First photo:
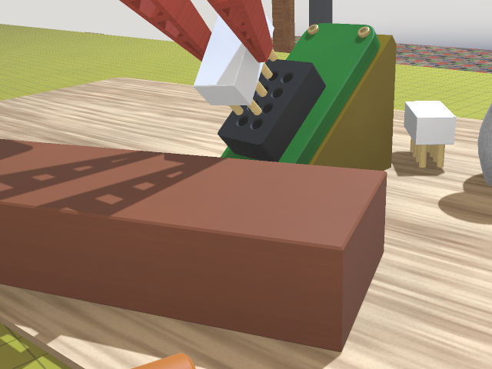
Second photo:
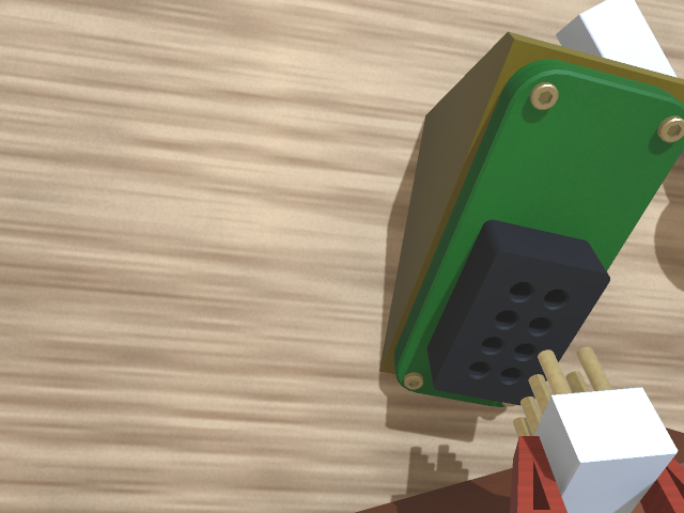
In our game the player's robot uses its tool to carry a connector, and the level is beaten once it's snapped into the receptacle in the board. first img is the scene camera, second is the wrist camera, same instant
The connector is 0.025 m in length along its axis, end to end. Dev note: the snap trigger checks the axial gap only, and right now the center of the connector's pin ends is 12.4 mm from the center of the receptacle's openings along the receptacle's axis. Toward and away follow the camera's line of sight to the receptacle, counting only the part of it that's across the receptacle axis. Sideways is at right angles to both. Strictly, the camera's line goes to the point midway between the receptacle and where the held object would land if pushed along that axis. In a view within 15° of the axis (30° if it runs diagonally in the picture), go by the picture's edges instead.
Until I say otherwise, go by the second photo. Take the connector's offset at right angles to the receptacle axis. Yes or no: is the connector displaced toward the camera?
No
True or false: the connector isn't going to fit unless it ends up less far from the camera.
True
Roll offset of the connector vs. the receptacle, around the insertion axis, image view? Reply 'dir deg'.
ccw 14.1
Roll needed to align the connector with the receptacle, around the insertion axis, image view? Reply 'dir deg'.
cw 14.1
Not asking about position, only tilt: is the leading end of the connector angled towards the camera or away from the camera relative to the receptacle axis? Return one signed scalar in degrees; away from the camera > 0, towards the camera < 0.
-10.2
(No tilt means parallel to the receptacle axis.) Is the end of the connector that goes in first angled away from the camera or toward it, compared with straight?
toward
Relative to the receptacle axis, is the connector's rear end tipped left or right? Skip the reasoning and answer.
Right
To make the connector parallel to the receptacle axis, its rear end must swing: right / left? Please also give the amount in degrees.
2.1° left
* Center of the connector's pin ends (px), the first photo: (256, 84)
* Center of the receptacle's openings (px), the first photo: (264, 99)
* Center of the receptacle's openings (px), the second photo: (515, 336)
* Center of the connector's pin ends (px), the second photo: (549, 388)
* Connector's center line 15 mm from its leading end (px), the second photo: (577, 453)
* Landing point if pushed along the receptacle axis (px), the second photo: (534, 348)
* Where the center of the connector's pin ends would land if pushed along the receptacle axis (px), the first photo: (271, 105)
